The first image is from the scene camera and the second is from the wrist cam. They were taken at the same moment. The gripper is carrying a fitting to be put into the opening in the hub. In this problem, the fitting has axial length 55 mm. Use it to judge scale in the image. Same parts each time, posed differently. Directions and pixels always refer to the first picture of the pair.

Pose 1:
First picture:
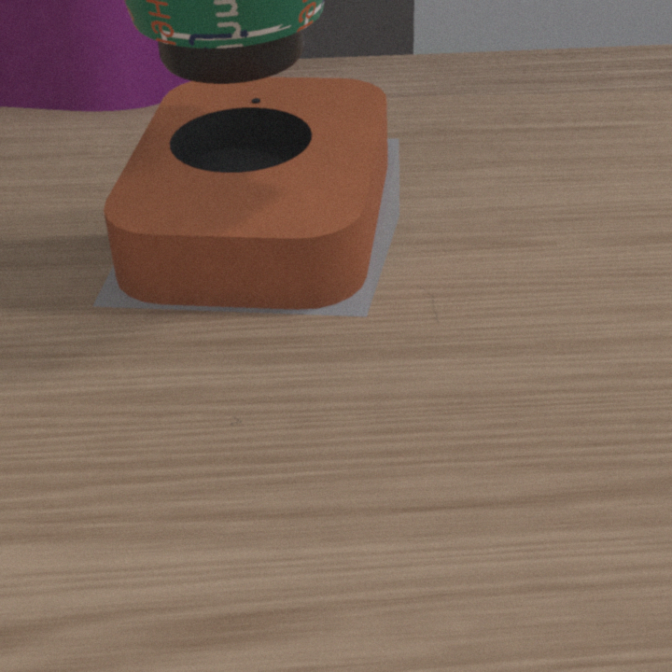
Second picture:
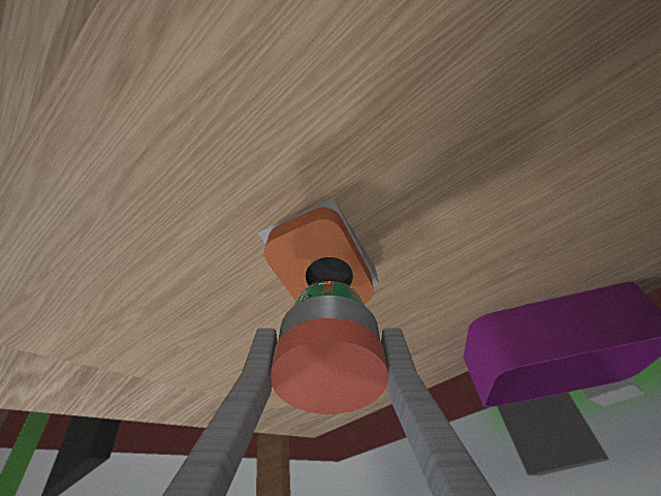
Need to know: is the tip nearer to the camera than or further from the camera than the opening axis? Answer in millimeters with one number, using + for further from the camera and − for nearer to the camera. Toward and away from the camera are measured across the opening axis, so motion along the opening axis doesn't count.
0

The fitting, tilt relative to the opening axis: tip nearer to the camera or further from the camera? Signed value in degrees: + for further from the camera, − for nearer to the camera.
0

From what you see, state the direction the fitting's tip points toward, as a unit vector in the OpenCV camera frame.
[0.04, 0.81, 0.59]

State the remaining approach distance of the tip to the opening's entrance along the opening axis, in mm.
18 mm

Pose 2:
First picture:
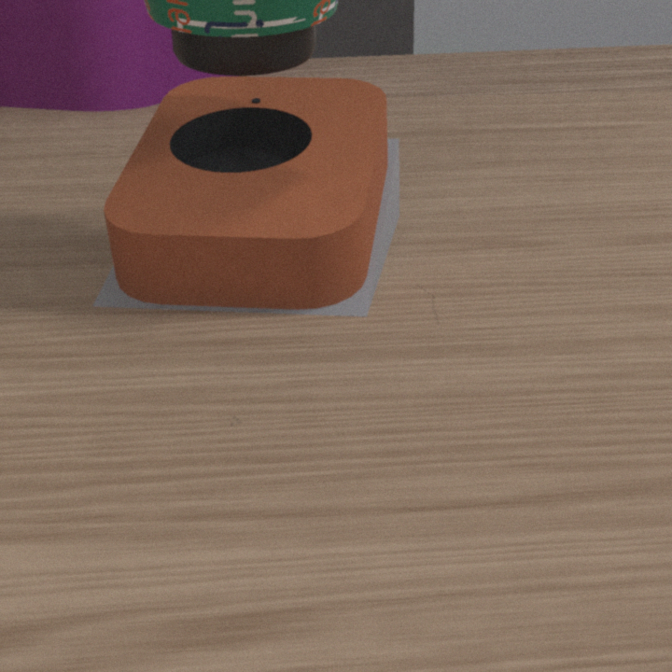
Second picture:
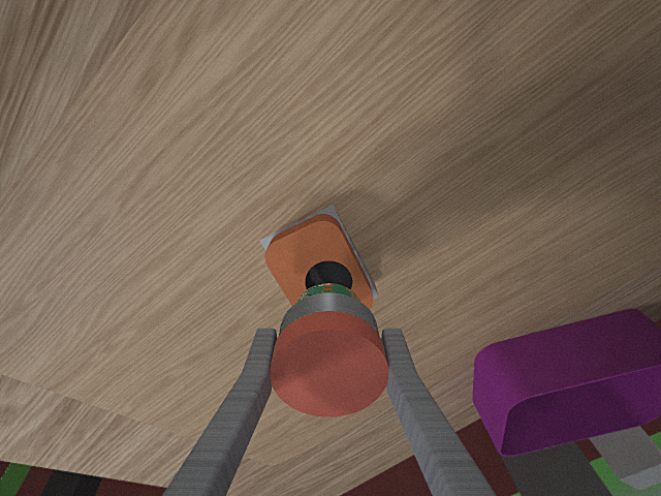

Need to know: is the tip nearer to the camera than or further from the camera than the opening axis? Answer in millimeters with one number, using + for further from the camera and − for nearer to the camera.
3

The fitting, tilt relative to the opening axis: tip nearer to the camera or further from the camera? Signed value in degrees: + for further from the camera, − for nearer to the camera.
-4

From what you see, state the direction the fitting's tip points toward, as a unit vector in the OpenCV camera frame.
[0.00, 0.85, 0.53]

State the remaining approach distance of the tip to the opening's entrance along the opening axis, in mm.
18 mm

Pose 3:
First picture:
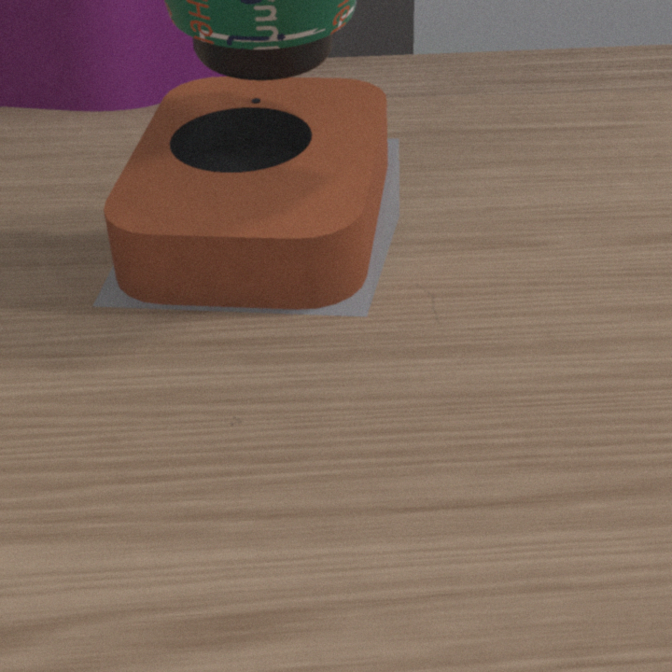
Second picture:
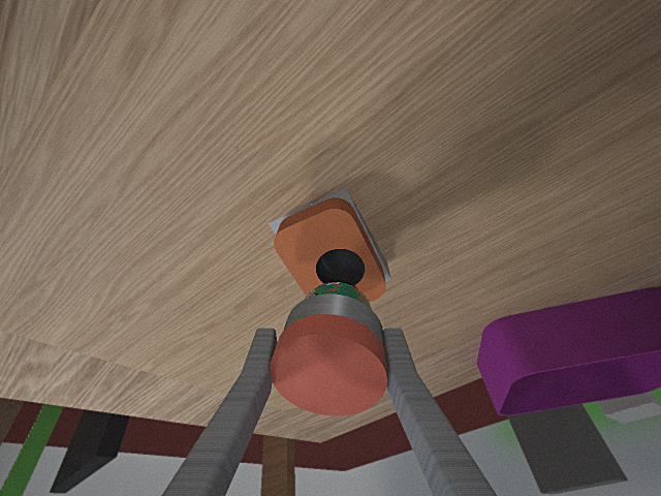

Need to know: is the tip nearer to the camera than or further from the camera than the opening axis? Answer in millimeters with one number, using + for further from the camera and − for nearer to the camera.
7

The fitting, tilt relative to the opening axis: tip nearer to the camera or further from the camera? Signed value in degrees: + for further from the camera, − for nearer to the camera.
5

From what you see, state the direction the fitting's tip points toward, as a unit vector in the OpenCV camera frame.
[0.00, 0.76, 0.65]

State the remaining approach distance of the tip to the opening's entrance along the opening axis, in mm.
17 mm

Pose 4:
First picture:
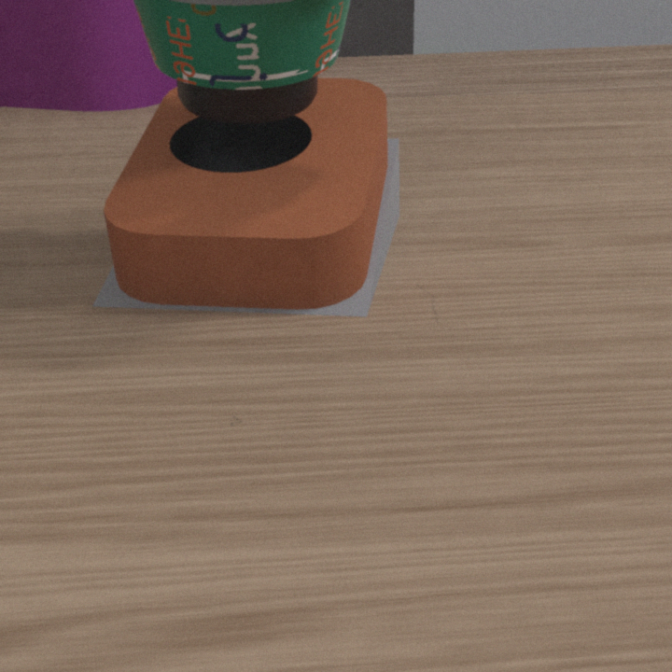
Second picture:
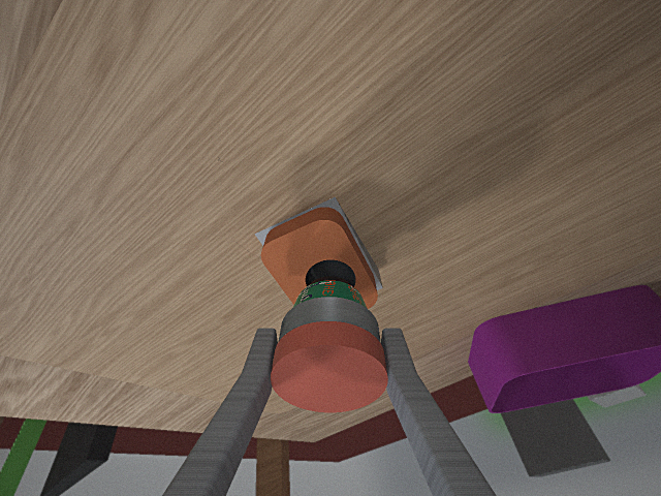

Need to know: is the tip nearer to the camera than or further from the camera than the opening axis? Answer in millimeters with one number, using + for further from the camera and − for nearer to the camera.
3

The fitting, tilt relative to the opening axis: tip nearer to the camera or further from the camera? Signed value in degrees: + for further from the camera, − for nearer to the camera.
-2

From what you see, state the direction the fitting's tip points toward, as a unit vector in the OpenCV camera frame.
[0.00, 0.83, 0.56]

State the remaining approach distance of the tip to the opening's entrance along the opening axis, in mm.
8 mm
